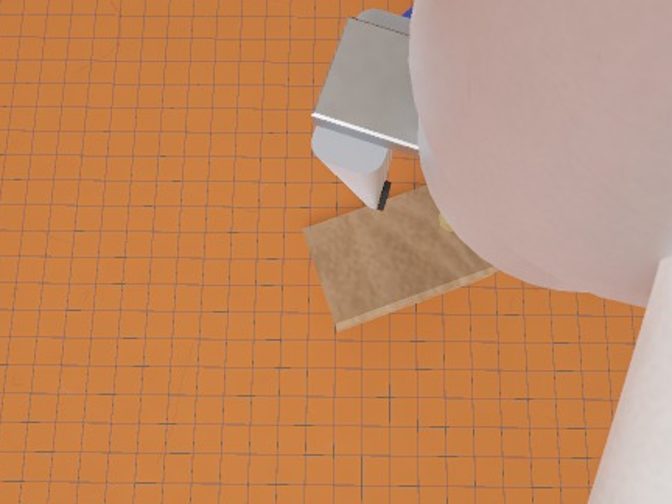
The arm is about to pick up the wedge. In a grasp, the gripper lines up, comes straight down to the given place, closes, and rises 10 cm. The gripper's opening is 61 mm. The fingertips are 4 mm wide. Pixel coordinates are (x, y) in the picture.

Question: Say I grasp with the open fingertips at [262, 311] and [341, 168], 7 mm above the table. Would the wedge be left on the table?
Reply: Yes
